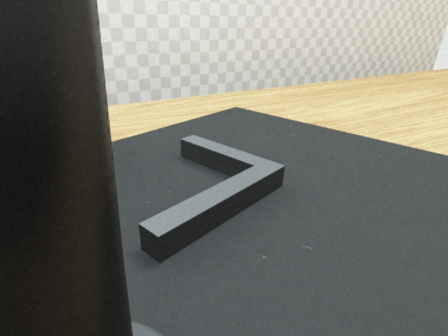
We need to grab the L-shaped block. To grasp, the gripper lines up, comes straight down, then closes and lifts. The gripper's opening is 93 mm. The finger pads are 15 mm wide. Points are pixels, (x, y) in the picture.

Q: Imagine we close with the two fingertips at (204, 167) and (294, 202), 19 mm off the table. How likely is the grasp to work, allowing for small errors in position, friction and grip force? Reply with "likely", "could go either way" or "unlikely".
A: likely
